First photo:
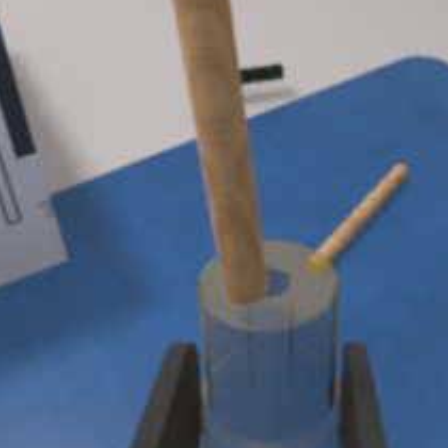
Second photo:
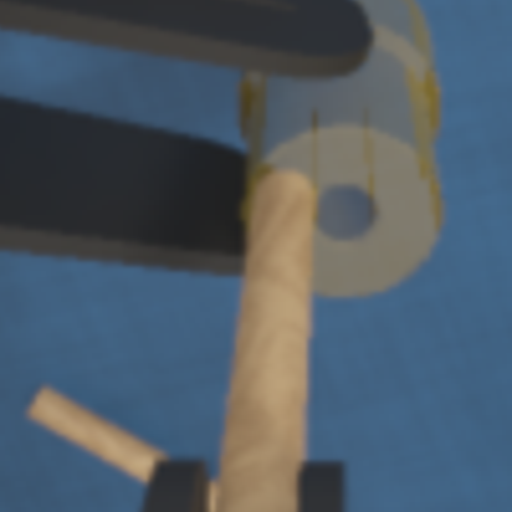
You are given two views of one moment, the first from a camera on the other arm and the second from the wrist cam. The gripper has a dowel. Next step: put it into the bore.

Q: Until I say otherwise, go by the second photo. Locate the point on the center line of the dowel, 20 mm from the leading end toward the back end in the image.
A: [275, 307]
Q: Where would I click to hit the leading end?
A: [284, 197]
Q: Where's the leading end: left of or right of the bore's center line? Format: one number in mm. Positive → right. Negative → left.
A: -5.4
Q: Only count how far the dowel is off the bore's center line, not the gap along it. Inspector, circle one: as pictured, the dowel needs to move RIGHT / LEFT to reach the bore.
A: Right
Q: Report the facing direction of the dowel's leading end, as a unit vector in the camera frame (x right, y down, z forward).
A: [0.02, -0.33, 0.94]
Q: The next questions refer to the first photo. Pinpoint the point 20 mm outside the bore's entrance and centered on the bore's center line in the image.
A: [265, 144]
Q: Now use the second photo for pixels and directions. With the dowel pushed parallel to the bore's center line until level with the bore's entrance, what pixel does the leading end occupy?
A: [284, 177]
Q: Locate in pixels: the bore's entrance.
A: [343, 216]
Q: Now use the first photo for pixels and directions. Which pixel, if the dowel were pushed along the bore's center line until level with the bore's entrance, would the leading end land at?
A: [247, 312]
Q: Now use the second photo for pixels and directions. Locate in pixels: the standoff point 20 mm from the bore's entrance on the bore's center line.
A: [348, 342]
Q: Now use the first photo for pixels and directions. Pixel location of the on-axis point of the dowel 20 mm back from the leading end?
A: [224, 145]
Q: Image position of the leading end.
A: [246, 289]
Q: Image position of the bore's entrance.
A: [268, 279]
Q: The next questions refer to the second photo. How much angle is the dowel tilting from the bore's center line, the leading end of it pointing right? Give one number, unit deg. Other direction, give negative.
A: 1
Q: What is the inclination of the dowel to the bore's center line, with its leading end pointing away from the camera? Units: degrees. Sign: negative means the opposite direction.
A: 5
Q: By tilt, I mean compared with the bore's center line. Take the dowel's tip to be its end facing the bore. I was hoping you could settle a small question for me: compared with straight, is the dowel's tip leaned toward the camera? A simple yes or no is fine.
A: No
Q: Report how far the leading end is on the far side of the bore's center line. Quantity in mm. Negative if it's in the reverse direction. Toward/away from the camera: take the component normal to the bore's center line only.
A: -4.2
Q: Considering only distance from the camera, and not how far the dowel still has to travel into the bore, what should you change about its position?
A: Move it farther from the camera
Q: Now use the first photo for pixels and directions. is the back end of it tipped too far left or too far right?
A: left
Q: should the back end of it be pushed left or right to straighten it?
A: right
